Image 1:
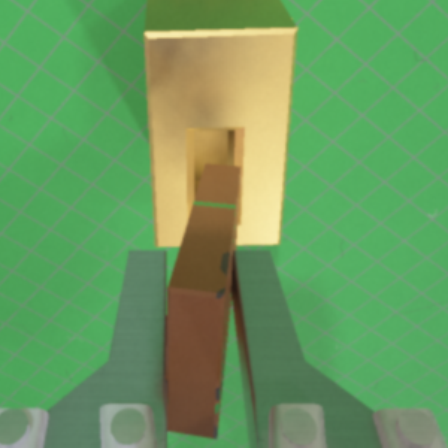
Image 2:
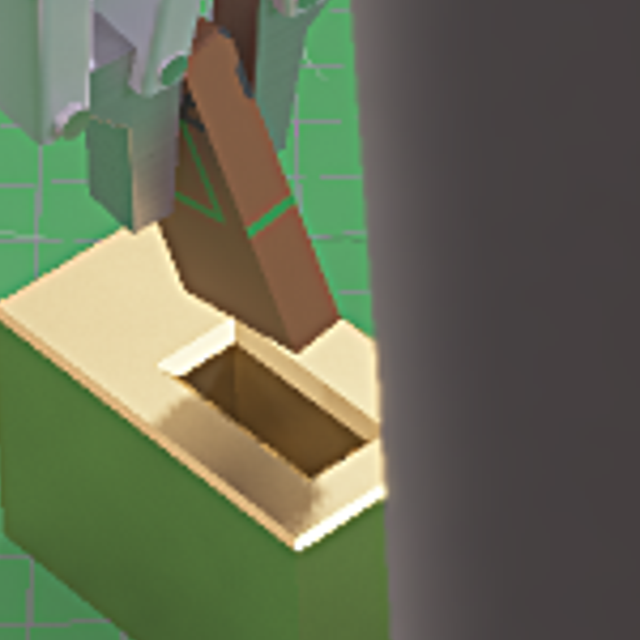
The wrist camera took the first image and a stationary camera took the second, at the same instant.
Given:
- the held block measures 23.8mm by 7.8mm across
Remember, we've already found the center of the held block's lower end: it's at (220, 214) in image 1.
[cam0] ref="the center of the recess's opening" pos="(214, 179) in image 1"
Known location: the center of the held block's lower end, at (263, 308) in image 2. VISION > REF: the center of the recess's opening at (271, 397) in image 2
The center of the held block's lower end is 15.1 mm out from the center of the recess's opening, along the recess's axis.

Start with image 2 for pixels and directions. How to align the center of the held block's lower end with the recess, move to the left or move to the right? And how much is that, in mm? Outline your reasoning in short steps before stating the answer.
Tip at (263, 308), recess at (271, 397)
Gap along the axis ≈ 15.1 mm
Pushed straight in, it lands at (265, 392)
Its miss has a component of 6.2 px to the left
Scale that way ≈ 7.64 px/mm
Offset = 6.2 / 7.64 = 0.8 mm
Answer: 0.8 mm right
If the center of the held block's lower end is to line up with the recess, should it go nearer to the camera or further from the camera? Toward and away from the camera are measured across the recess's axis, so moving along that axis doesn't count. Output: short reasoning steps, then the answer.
Image 2: tip at (263, 308), recess at (271, 397)
Image 1: tip at (220, 214), recess at (214, 179)
Let g be the gap along the axis, d the offset away from image 2's camera, and s the offset to the right in image 2
s ≈ -0.8 mm
In image 2 it looks 11.6 mm out along the axis: 0.72 g + 0.69 d = 11.6
In image 1 it looks 7.8 mm out along the axis: 0.59 g - 0.54 d + 0.6 s = 7.8
Solving: g = 15.0 mm, d = 1.1 mm
Answer: Nearer
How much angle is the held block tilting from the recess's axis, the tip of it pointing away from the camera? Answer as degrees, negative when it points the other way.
-4
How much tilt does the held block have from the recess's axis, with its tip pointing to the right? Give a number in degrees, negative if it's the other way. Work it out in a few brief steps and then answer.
Tip at (263, 308)
30 mm back along its center line: (192, 132)
If it were straight, that would be at (259, 133)
The difference has a component of 67.3 px to the left
At about 7.96 px/mm, that's 67.3 / 7.96 = 8.5 mm
Its back end leans asin(8.5 / 30) = 16° that way, so its tip points to the right
Answer: +16
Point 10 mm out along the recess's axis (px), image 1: (218, 204)
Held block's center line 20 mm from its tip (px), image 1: (212, 260)
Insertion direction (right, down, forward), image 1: [0.00, -0.45, 0.89]
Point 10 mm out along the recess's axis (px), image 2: (270, 342)
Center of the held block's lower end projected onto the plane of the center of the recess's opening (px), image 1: (215, 174)
